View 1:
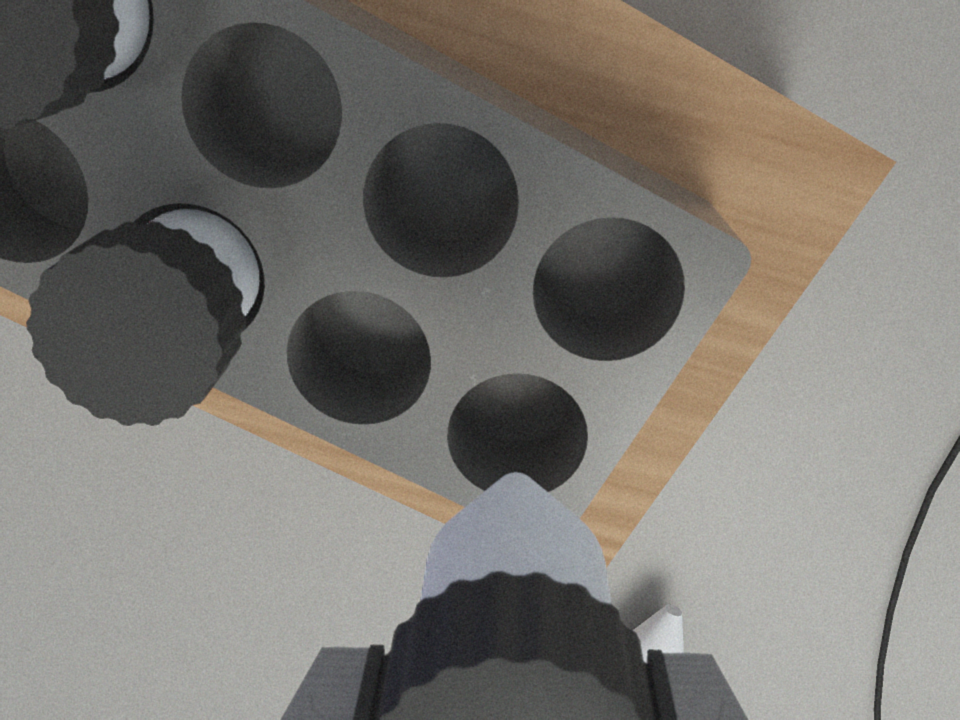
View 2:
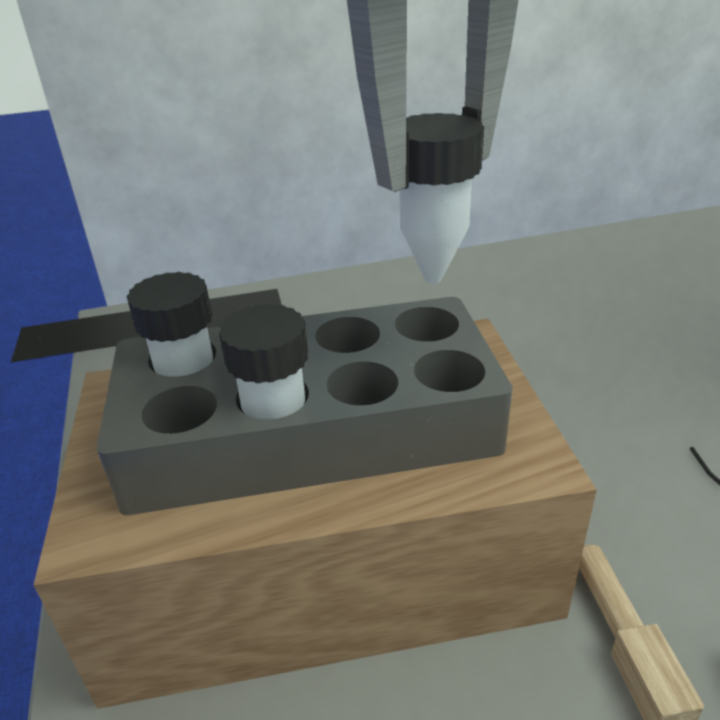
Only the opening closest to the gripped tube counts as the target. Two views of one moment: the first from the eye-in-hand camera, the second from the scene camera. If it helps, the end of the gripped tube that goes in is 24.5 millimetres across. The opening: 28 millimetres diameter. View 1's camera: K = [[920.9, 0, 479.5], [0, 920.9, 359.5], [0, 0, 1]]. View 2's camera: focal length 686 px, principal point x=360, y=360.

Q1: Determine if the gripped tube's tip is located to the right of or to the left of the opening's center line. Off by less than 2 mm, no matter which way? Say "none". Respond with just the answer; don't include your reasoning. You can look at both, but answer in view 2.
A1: left
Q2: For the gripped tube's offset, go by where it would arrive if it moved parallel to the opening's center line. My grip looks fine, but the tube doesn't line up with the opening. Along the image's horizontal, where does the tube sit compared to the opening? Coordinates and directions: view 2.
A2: To the left of it.
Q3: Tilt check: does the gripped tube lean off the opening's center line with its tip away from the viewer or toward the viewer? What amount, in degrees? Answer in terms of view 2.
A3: 0.0 deg
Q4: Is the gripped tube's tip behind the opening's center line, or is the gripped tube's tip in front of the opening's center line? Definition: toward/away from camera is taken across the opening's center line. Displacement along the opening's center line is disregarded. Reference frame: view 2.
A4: behind
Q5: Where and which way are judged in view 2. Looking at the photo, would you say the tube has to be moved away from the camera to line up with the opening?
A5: No
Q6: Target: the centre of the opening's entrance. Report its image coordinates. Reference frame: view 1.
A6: x=517, y=437
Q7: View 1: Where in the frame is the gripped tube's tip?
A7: x=515, y=489
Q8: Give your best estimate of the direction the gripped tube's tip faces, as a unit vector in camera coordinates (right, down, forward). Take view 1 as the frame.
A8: [0.04, -0.39, 0.92]
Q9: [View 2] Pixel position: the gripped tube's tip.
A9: x=433, y=279
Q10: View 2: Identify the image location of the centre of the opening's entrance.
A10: x=449, y=370
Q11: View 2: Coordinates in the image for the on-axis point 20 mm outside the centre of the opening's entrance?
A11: x=451, y=327
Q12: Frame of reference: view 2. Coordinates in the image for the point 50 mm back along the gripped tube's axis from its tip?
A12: x=436, y=145
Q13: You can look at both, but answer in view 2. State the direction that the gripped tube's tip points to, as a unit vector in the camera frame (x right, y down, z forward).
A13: [0.04, 0.81, 0.58]
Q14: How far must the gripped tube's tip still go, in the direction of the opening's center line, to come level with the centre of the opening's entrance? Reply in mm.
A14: 37 mm
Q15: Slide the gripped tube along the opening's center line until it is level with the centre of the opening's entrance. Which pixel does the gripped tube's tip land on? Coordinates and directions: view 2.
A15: x=431, y=359
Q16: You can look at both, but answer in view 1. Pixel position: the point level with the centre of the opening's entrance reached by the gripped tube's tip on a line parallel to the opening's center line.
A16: x=516, y=391
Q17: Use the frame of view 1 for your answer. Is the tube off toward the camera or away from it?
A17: toward
